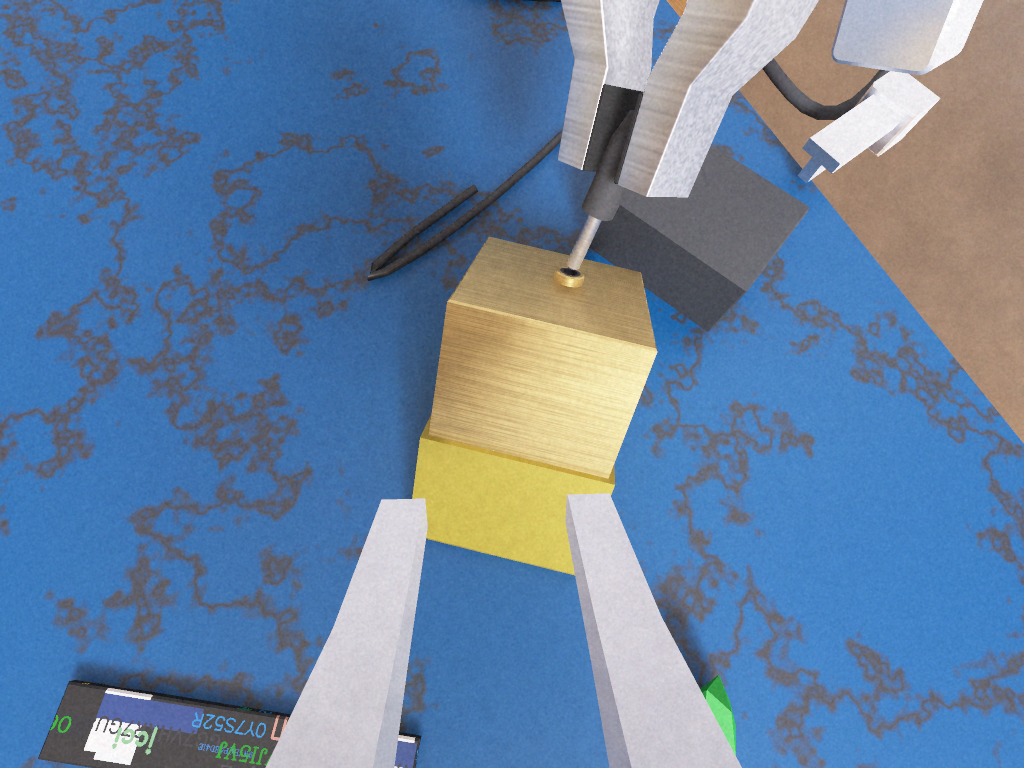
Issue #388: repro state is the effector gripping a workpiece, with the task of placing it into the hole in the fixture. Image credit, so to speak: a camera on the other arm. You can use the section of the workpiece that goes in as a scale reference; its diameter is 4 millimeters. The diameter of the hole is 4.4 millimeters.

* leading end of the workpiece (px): x=572, y=267
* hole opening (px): x=570, y=272
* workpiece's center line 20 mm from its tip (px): x=600, y=204
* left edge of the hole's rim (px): x=563, y=270
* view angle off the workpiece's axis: 62 degrees
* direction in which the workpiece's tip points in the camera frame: [-0.30, 0.68, 0.66]
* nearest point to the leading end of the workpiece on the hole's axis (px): x=571, y=267
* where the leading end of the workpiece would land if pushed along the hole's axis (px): x=570, y=272

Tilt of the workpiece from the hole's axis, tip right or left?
left

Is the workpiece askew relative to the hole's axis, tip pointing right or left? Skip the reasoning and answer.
left

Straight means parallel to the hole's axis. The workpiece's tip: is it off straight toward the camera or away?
Away, by 10°.

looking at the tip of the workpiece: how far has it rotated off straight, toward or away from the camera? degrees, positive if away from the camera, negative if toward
+10°
